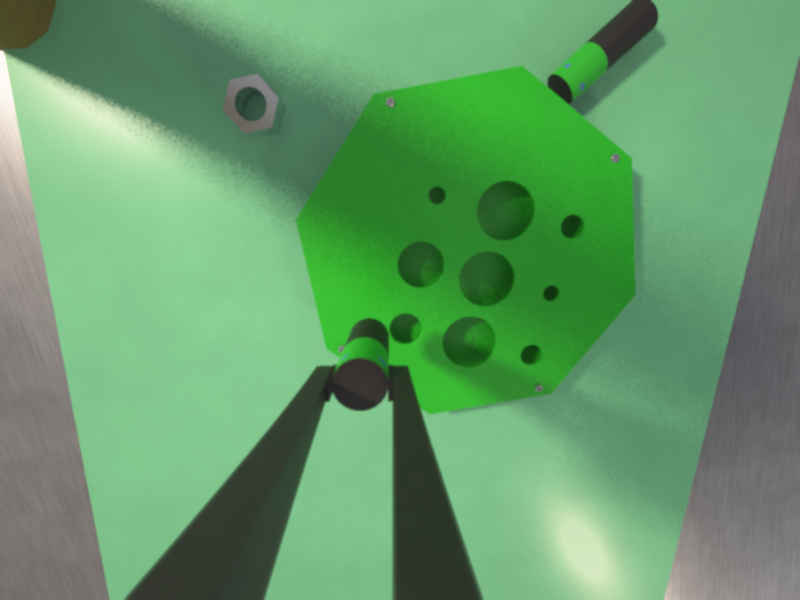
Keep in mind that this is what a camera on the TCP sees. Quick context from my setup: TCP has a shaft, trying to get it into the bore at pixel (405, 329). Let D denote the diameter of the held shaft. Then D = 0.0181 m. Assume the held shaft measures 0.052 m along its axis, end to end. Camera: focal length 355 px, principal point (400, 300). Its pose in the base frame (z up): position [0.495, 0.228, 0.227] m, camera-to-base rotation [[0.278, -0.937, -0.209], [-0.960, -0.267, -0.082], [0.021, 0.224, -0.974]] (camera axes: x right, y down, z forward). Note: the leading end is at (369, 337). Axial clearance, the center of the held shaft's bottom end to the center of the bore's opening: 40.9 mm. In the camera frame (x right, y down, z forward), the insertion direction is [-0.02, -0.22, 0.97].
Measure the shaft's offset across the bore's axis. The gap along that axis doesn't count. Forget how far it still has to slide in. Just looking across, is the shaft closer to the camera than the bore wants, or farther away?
closer

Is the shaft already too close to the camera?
Yes

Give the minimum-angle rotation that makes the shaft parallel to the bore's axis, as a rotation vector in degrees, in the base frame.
[0, -2, 0]

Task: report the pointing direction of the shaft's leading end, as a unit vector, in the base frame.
[-0.04, -0.01, -1.00]

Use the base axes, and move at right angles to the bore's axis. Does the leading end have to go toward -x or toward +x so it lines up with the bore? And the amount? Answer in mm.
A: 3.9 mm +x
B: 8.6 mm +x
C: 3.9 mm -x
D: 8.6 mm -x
C

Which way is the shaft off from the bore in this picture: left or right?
left

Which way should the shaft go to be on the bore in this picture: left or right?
right

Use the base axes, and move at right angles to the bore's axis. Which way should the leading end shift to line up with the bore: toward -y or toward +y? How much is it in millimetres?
20.3 mm -y

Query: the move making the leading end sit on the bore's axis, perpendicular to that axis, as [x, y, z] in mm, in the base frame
[-3.9, -20.3, 0.0]

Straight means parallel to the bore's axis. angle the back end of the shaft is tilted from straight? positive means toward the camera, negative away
+2°

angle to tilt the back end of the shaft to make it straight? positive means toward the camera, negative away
-2°
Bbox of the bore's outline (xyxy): [389, 313, 421, 344]
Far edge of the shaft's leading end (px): (369, 355)
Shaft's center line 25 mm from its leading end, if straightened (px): (365, 357)
